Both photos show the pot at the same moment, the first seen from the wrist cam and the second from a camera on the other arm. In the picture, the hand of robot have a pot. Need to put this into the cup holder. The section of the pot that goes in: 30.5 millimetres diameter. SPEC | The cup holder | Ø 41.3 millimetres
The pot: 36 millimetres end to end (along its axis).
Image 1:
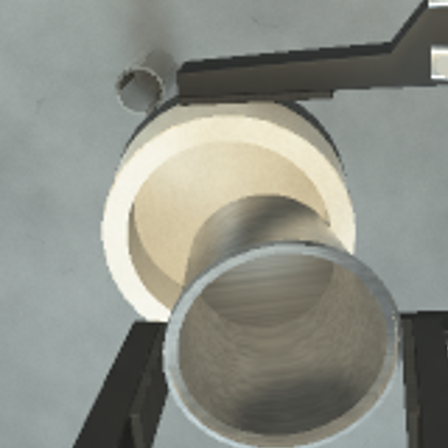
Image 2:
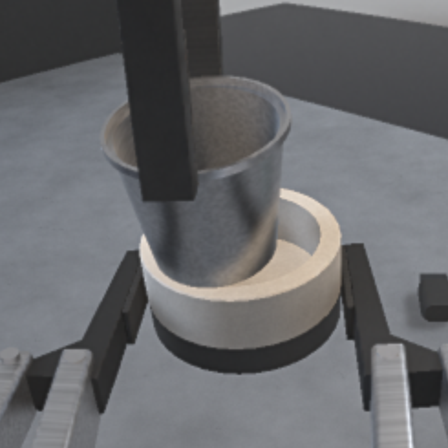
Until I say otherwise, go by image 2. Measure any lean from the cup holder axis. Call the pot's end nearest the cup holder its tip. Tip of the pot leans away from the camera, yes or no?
Yes
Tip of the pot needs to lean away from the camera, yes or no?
No
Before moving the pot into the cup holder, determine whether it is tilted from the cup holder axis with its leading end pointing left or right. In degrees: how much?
2.2° right
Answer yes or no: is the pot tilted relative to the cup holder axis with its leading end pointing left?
no
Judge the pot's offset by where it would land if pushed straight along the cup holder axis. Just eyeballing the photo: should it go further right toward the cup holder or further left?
It should go further right.
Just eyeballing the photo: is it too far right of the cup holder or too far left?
It's too far left.
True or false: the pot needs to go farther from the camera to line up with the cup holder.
True
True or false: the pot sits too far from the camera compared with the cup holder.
False
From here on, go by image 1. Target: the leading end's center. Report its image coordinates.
(263, 263)
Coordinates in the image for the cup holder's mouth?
(228, 238)
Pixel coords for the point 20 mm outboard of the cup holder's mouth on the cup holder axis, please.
(226, 281)
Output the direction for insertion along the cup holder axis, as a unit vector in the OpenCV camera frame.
[-0.07, -0.36, 0.93]
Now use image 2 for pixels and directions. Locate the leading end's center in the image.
(215, 245)
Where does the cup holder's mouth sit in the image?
(239, 235)
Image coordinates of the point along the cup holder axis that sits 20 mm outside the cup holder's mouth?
(232, 166)
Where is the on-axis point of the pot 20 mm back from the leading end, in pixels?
(204, 178)
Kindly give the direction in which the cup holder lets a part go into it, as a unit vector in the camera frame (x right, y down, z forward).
[0.06, 0.89, 0.45]
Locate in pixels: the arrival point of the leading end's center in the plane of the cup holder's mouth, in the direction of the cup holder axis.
(216, 251)
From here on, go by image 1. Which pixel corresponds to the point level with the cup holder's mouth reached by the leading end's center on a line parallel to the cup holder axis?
(263, 259)
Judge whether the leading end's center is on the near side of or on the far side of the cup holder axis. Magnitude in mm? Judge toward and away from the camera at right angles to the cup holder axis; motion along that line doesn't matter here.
5 mm to the far side
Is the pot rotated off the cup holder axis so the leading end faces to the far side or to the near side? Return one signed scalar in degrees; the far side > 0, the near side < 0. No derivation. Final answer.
-1.0
